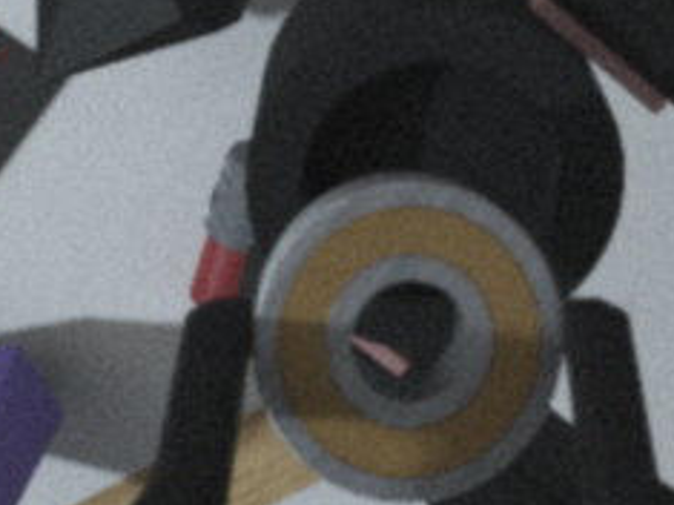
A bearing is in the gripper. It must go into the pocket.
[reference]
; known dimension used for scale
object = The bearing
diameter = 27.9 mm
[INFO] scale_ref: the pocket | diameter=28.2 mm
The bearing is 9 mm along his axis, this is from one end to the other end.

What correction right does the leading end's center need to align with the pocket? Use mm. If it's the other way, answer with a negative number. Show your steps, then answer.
Leading end at [401, 319], pocket at [436, 185]
Gap along the axis ≈ 16.2 mm
Pushed straight in, it lands at [396, 233]
Its miss has a component of 44.3 px left
Scale that way ≈ 9.28 px/mm
Offset = 44.3 / 9.28 = 4.8 mm
Answer: 4.8
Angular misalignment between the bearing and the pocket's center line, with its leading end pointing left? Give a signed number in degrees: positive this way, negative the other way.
5
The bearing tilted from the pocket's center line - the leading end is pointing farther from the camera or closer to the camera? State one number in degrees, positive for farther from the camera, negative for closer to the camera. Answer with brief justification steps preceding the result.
Leading end at [401, 319]
10 mm back along its center line: [412, 344]
If it were straight, that would be at [405, 384]
The difference has a component of 34.8 px closer to the camera
At about 9.87 px/mm, that's 34.8 / 9.87 = 3.5 mm
Its back end leans asin(3.5 / 10) = 20° that way, so its leading end points farther from the camera
Answer: 20
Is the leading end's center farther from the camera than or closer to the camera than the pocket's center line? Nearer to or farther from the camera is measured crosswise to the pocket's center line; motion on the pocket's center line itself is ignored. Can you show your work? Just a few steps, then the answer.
Leading end at [401, 319], pocket at [436, 185]
Gap along the axis ≈ 16.2 mm
Pushed straight in, it lands at [396, 233]
Its miss has a component of 43.7 px farther from the camera
Scale that way ≈ 8.35 px/mm
Offset = 43.7 / 8.35 = 5.2 mm
Answer: Farther
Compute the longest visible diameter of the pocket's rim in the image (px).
262 px
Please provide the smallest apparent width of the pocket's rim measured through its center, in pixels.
235 px
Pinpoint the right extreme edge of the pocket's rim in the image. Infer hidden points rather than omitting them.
[566, 172]
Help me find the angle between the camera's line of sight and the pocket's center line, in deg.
28°
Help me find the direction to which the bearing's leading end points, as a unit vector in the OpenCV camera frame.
[-0.11, 0.09, 0.99]
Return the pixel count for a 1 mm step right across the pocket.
9.3
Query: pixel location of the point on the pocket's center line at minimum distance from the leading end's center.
[447, 266]
